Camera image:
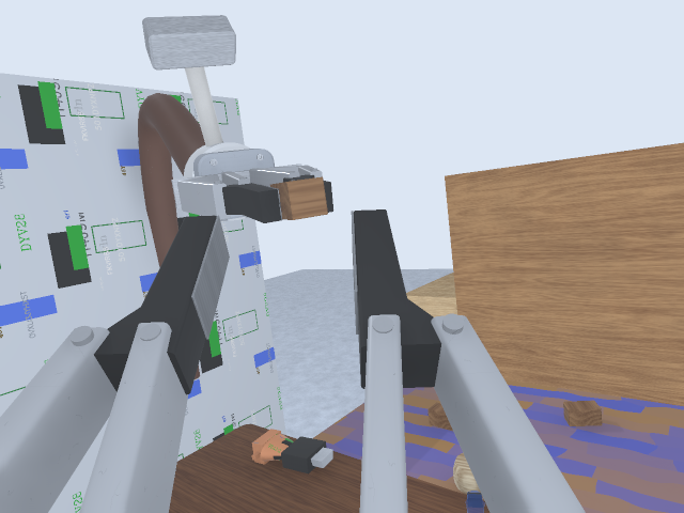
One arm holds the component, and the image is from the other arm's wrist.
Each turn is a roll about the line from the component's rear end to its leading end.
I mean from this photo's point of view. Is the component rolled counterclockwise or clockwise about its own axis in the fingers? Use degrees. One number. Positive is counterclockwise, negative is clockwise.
0

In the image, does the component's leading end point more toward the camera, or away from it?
toward
